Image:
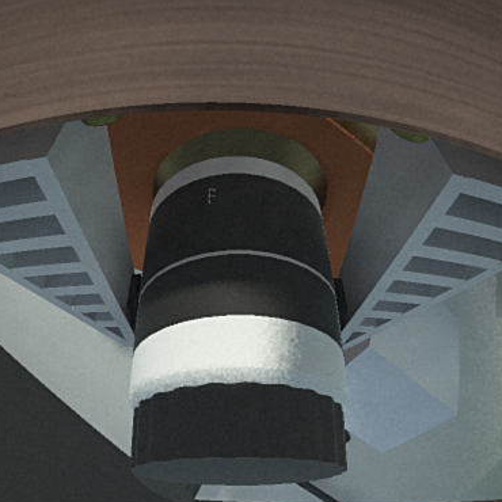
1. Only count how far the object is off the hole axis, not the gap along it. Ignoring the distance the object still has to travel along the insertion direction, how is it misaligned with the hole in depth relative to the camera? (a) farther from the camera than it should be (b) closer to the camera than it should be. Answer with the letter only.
b

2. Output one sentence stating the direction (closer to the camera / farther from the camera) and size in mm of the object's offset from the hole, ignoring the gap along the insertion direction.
The object is 2.1 mm closer to the camera.

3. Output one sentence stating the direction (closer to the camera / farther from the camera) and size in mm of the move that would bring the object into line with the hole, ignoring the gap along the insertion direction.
Move it 2.1 mm farther from the camera.

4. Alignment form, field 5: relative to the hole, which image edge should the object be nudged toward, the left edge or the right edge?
Right edge

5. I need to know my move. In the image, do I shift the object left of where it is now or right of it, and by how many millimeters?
Right of it, 1.4 mm
